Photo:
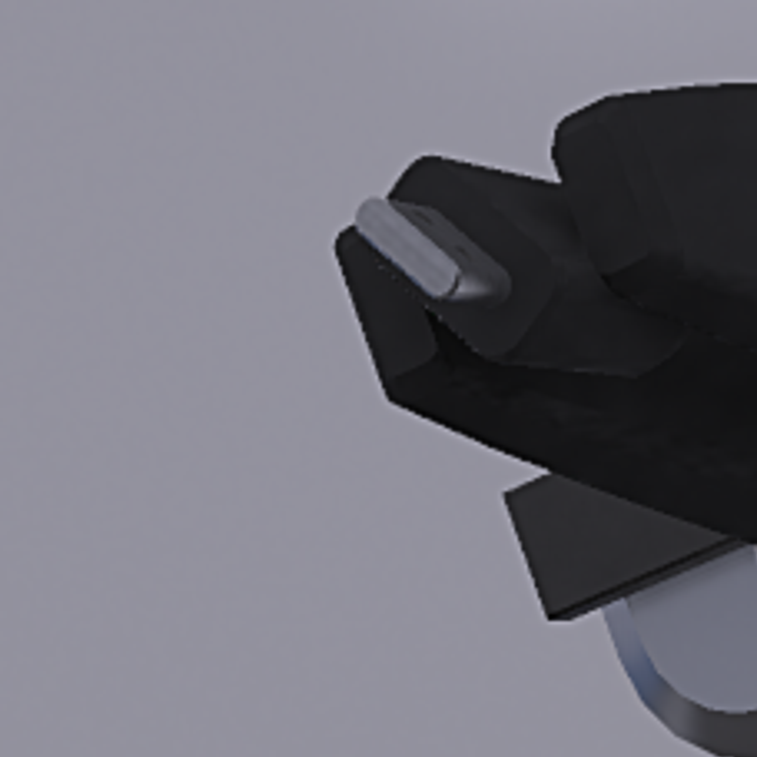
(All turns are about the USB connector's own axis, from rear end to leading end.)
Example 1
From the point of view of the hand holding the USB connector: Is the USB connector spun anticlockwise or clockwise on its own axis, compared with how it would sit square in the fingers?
Clockwise
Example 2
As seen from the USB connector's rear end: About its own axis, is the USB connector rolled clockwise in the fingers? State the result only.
Yes
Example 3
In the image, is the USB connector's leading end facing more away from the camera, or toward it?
Toward
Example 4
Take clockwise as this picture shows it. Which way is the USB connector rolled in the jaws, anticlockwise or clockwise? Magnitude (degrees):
Anticlockwise, 29°
